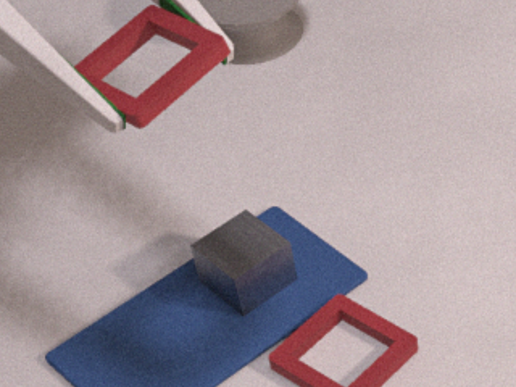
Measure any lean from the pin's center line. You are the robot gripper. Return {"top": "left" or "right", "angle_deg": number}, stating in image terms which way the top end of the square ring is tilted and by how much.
{"top": "left", "angle_deg": 13}
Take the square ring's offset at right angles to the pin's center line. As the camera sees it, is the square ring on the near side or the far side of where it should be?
the near side
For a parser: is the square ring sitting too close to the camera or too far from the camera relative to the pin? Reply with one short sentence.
It is too close to the camera.
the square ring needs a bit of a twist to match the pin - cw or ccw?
cw
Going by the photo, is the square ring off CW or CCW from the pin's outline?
It's off 3° CCW.
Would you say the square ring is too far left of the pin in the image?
Yes
